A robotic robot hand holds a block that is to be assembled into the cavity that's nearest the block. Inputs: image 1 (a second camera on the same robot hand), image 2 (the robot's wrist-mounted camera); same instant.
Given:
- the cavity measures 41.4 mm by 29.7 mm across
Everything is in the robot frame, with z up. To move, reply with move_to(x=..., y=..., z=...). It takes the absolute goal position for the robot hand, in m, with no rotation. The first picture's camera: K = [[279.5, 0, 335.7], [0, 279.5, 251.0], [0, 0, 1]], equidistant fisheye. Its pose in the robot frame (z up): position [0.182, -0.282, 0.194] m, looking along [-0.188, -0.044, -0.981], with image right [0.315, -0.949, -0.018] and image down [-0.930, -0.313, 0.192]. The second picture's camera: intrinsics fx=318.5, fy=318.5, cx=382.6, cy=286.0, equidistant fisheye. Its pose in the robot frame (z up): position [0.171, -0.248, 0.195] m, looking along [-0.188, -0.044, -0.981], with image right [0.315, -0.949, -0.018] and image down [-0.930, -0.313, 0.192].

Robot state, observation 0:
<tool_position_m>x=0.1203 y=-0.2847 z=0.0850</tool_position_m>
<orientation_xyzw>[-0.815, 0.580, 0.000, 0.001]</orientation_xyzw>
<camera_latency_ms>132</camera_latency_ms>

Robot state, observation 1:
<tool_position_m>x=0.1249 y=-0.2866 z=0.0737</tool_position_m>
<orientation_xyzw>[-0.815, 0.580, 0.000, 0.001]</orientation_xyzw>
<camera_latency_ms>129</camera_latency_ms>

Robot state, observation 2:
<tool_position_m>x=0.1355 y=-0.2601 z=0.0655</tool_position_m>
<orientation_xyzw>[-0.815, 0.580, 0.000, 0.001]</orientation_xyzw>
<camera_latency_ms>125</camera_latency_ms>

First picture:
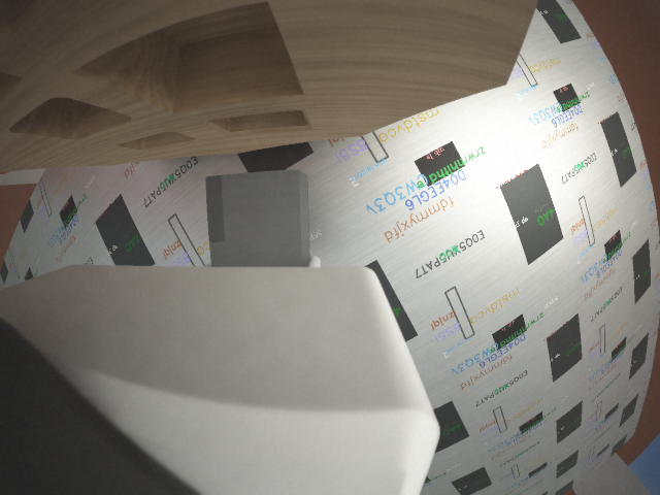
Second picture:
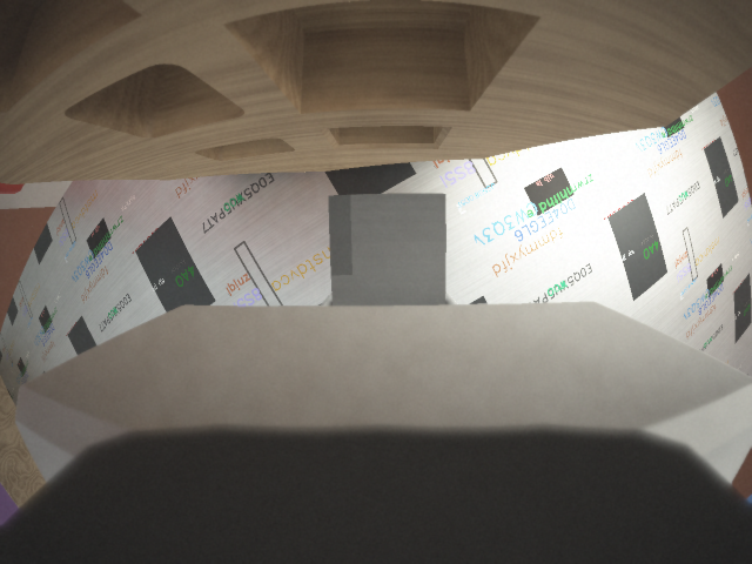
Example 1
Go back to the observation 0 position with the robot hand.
move_to(x=0.1203, y=-0.2847, z=0.0850)

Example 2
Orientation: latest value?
[-0.815, 0.580, 0.000, 0.001]

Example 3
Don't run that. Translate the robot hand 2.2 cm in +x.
move_to(x=0.1575, y=-0.2601, z=0.0655)
